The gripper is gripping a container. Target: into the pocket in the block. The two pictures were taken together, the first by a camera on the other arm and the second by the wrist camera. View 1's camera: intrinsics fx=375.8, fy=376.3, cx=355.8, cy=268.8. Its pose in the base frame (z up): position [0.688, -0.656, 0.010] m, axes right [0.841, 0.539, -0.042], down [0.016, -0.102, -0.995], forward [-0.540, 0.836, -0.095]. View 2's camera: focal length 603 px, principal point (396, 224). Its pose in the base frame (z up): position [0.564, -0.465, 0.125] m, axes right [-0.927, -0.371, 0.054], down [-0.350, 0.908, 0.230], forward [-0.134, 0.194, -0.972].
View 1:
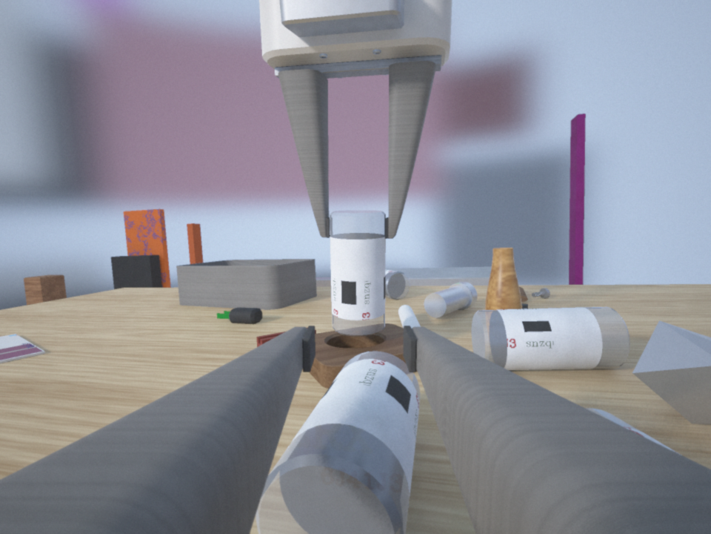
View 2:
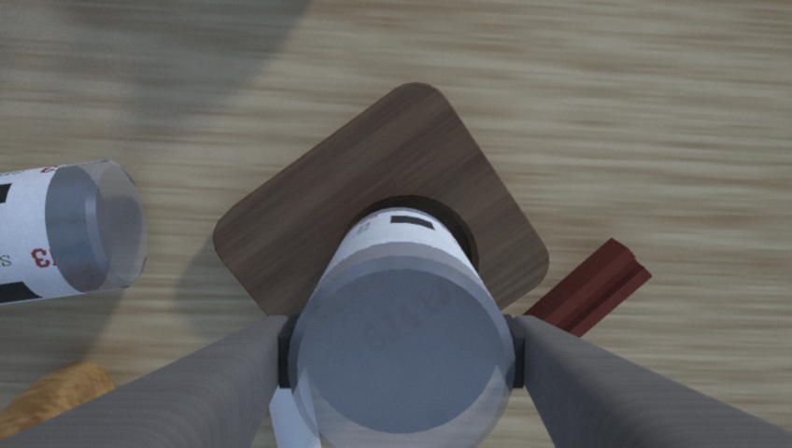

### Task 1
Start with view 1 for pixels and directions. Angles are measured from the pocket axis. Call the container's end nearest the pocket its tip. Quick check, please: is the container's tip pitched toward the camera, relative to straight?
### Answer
No
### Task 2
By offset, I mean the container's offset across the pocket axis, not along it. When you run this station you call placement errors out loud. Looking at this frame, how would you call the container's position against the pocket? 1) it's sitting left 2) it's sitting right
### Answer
2
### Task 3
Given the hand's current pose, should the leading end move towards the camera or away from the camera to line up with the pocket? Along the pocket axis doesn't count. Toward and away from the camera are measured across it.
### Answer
Away
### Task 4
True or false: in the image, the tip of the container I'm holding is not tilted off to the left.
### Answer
False
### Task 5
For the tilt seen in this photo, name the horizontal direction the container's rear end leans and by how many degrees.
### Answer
Right, 1.8°
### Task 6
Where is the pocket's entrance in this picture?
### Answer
(355, 338)
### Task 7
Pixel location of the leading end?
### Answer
(358, 327)
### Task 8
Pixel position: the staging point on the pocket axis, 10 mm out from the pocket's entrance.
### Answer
(354, 326)
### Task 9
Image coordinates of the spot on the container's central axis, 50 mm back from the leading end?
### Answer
(358, 265)
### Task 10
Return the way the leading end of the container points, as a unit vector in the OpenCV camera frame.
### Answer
[0.01, 0.98, 0.21]
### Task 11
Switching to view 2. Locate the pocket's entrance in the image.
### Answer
(407, 265)
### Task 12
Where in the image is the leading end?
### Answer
(399, 269)
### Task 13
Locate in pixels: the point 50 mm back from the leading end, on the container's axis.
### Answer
(400, 310)
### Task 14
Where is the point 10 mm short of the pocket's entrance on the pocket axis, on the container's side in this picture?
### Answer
(409, 274)
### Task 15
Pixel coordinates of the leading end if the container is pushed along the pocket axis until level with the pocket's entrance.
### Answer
(397, 261)
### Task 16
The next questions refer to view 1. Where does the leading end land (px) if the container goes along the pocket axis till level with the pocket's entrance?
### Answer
(359, 339)
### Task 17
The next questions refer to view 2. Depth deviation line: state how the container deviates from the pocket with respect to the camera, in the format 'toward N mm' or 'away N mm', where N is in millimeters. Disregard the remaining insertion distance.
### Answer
toward 2.4 mm
